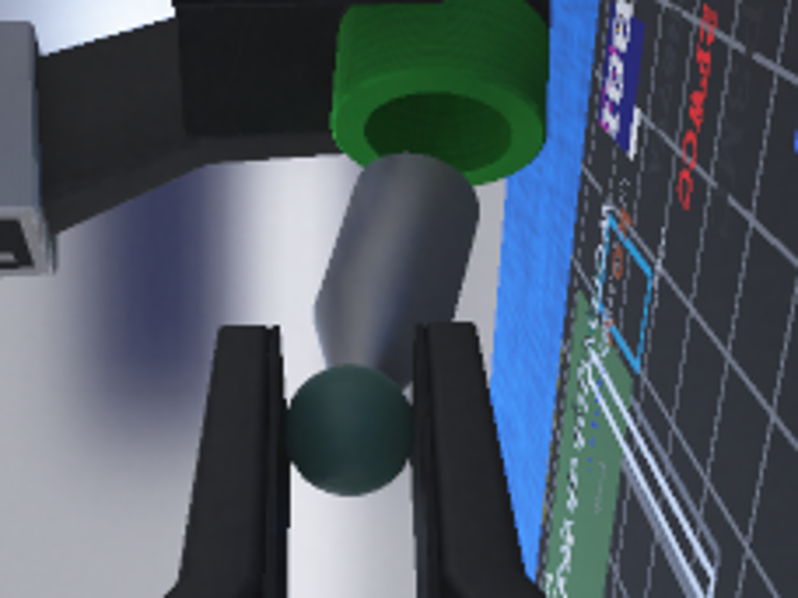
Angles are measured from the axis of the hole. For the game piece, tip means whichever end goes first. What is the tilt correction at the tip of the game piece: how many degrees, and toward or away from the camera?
18° toward the camera
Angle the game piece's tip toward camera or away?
toward
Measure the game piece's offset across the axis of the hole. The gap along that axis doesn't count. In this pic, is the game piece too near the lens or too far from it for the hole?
Too near
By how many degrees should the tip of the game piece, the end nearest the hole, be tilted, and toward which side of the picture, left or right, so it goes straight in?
9° to the left
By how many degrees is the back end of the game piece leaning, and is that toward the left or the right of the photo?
9°, toward the left.
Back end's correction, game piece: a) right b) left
a
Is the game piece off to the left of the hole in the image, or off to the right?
It's off to the left.
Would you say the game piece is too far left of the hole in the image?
Yes
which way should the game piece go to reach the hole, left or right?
right
